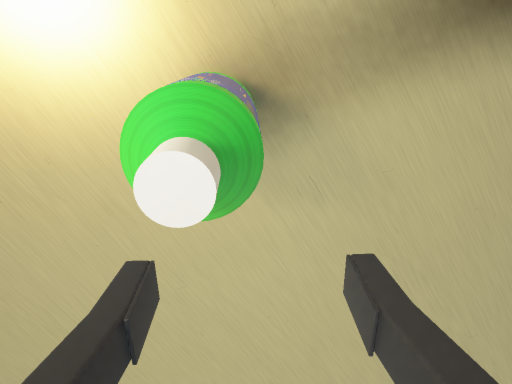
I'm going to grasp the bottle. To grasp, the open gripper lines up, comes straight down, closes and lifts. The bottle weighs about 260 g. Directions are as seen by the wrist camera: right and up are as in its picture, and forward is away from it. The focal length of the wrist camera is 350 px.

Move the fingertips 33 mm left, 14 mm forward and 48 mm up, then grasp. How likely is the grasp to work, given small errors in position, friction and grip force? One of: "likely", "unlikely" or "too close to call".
too close to call

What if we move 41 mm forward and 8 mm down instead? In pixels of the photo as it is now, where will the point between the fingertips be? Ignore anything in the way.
[252, 273]

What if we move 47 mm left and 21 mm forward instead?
[136, 264]
